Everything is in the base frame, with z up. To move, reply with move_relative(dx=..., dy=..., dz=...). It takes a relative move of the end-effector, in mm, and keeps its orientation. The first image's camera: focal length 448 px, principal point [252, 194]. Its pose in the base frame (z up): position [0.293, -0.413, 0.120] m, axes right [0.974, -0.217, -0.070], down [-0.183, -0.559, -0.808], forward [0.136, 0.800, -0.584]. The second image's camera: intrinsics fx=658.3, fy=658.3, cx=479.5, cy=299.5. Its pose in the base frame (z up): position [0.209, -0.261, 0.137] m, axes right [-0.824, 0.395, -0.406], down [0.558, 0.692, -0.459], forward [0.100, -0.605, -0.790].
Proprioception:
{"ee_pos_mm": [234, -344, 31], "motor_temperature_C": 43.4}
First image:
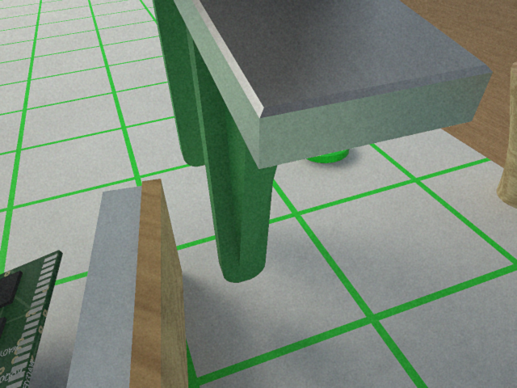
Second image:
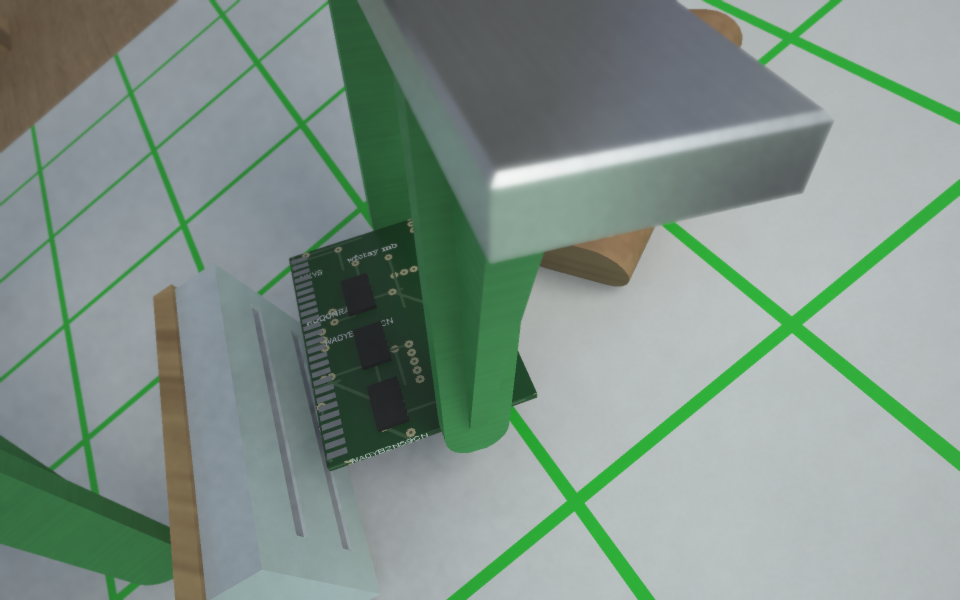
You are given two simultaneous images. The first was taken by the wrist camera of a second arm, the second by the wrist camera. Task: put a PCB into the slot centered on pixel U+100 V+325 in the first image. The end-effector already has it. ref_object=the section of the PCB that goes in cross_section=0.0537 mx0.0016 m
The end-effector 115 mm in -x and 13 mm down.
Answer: move_relative(dx=-115, dy=0, dz=-13)

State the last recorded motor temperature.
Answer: 43.4 C
